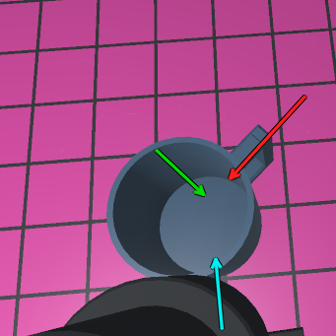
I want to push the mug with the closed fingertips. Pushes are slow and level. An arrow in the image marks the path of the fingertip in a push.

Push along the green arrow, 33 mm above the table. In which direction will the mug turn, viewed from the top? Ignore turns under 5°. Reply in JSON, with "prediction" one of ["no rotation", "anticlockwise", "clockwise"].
{"prediction": "clockwise"}
